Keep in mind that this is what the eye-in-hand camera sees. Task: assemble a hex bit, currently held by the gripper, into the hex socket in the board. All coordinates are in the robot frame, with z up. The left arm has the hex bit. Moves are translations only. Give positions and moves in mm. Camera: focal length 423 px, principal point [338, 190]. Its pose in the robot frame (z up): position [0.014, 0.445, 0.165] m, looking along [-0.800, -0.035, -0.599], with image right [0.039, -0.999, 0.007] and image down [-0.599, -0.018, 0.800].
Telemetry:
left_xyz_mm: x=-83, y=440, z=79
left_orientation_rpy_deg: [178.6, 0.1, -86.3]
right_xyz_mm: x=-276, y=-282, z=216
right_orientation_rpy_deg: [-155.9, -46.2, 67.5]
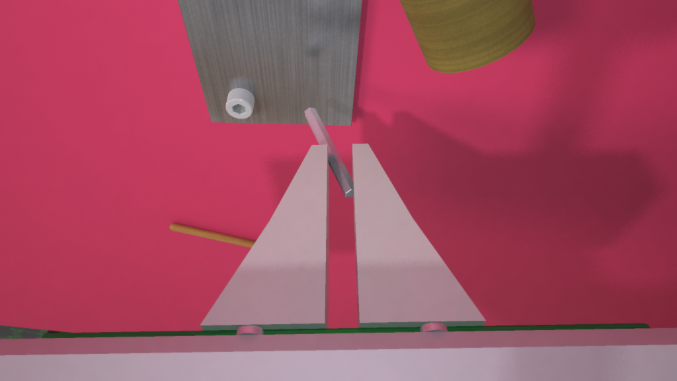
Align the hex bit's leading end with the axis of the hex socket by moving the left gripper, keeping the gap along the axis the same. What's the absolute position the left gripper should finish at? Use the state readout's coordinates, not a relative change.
x=-92, y=466, z=79
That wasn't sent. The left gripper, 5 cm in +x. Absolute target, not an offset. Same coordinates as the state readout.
x=-33, y=440, z=79
